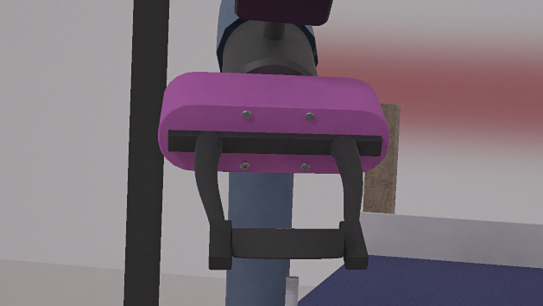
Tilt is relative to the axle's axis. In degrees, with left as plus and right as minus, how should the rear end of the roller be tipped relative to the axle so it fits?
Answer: -2°

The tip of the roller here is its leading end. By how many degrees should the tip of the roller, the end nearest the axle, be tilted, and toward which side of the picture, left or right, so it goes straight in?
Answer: 2° to the left

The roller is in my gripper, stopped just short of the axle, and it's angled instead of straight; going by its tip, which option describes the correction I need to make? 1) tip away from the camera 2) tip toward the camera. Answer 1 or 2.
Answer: 1

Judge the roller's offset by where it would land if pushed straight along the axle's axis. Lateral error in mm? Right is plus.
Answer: -2.4 mm

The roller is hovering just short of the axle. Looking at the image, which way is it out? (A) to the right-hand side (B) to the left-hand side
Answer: B
